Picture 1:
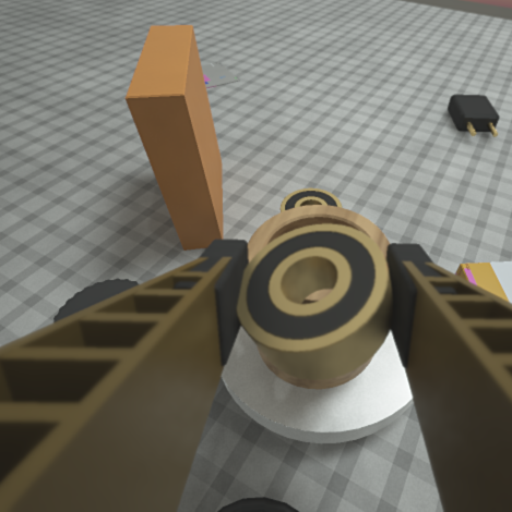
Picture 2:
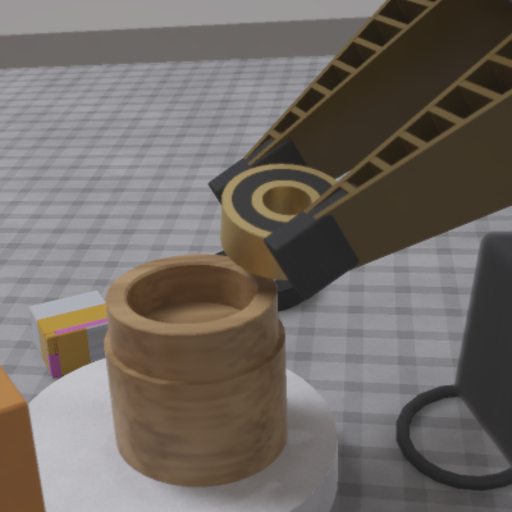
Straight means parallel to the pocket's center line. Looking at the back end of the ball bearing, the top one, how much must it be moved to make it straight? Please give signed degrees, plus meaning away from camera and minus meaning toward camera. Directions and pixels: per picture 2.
+15°
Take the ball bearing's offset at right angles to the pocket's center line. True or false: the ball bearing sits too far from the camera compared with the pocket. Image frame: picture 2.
True
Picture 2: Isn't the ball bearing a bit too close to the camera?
No
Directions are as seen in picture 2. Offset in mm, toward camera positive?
-11 mm
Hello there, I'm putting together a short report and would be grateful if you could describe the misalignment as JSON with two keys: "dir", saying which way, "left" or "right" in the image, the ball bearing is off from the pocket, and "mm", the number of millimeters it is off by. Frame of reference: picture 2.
{"dir": "right", "mm": 29}
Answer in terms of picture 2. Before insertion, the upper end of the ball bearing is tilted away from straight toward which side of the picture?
Right
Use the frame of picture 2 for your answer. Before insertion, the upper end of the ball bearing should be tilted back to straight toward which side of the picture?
Left
